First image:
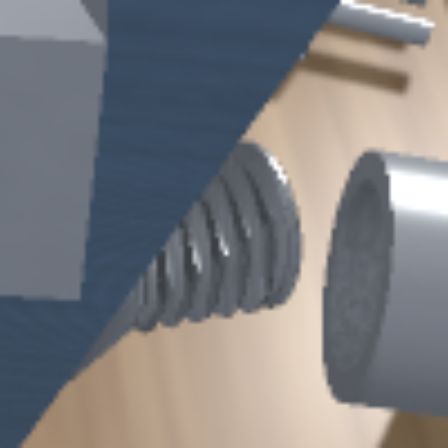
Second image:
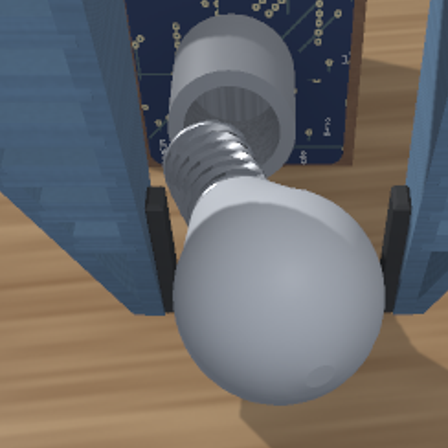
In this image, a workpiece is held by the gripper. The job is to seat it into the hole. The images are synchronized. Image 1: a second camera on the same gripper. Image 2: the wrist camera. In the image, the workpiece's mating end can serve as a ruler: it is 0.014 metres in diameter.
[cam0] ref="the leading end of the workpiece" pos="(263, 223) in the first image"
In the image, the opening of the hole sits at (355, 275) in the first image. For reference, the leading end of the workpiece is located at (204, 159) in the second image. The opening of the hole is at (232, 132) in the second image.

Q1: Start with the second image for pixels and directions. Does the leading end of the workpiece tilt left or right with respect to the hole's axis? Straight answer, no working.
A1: Left
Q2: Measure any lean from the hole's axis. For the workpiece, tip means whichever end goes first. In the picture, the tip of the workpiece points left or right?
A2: left
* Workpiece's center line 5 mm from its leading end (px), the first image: (206, 232)
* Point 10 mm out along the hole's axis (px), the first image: (230, 258)
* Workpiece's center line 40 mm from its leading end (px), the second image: (304, 347)
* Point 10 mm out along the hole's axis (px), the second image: (230, 173)
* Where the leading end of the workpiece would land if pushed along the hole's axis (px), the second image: (206, 130)
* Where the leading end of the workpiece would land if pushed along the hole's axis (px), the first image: (351, 236)
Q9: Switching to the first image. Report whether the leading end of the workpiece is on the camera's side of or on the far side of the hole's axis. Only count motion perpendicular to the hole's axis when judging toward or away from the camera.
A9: Far side
